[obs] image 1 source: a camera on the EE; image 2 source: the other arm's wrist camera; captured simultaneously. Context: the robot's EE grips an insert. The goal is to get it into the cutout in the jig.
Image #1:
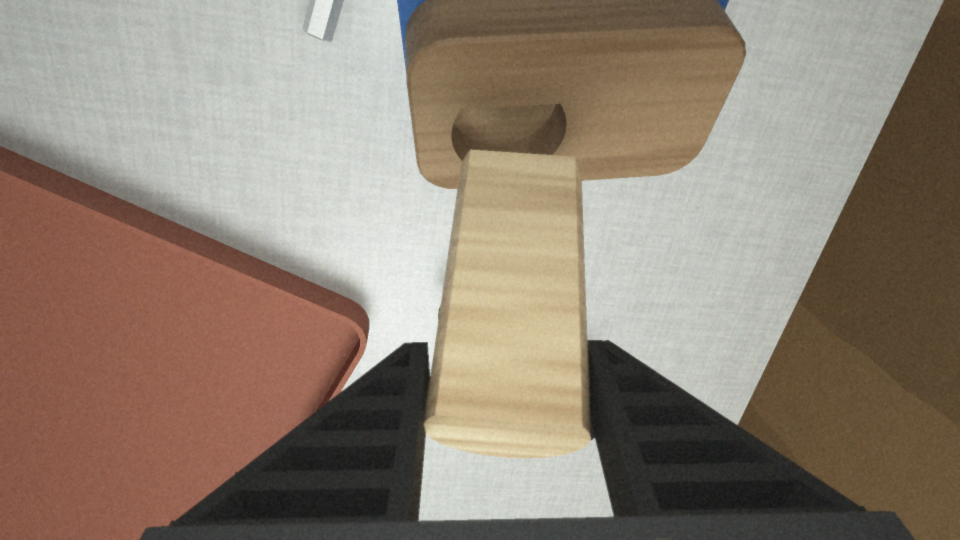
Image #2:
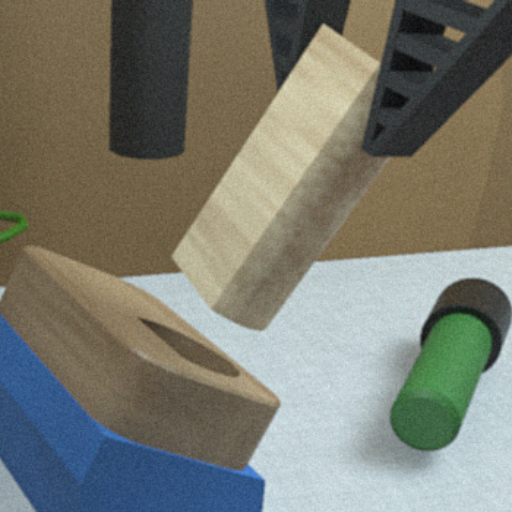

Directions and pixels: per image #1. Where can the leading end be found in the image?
(520, 178)
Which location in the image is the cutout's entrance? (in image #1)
(509, 133)
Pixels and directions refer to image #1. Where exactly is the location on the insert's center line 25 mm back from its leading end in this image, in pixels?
(516, 252)
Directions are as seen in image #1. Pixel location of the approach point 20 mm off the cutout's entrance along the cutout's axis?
(519, 184)
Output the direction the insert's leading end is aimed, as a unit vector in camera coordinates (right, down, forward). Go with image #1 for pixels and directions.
[0.08, -0.83, 0.55]
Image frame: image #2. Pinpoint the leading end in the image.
(216, 293)
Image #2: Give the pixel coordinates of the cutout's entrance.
(185, 346)
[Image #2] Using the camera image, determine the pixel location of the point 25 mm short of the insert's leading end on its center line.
(269, 215)
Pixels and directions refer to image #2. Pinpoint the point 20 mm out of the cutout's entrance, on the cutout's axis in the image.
(219, 281)
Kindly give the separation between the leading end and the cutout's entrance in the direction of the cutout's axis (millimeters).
16.5
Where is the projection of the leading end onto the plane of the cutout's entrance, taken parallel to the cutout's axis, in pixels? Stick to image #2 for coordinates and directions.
(188, 346)
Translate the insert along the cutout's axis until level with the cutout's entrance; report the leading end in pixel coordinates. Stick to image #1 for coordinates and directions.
(511, 137)
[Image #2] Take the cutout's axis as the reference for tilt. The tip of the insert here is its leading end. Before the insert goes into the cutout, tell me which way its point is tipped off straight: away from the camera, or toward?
Away
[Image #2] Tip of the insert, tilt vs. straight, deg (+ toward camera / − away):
-8°
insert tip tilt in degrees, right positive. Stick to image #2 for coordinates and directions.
-7
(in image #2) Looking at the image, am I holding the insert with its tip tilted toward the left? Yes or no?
Yes
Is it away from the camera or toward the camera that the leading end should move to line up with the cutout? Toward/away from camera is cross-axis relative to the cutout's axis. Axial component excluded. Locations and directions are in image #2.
Toward
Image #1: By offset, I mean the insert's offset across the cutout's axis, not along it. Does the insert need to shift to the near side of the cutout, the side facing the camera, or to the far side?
near
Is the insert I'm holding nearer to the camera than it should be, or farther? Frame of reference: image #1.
It's farther than it should be.
